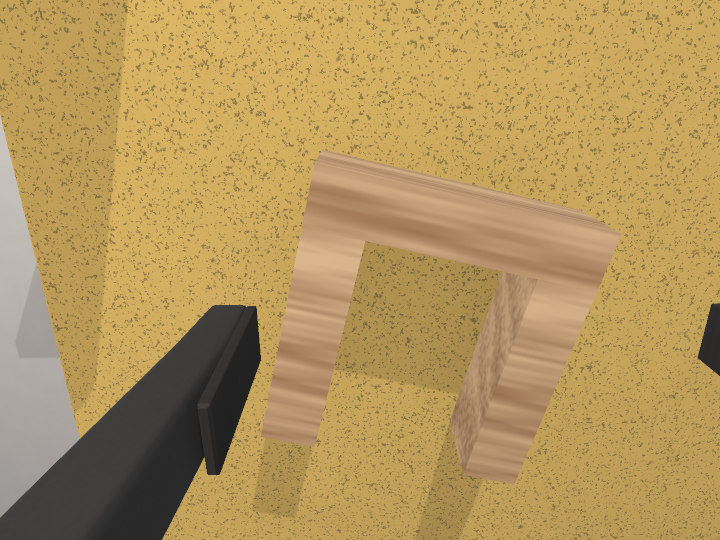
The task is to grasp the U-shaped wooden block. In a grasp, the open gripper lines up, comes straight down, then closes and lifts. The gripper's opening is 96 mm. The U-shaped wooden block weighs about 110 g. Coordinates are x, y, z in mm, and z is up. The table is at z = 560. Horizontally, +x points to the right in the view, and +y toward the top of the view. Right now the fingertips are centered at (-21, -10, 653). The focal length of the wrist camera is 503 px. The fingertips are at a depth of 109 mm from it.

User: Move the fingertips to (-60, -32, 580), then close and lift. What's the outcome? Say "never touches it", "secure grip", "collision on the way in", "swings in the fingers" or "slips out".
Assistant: secure grip

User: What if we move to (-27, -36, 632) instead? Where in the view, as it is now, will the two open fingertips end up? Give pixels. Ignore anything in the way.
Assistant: (259, 382) and (610, 380)

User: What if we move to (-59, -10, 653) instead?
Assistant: (86, 332) and (528, 330)

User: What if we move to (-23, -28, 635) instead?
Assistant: (268, 360) and (631, 358)

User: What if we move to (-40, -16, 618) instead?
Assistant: (216, 296) and (550, 294)

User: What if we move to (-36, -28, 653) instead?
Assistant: (198, 404) and (616, 402)

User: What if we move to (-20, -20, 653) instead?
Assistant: (265, 374) and (694, 372)
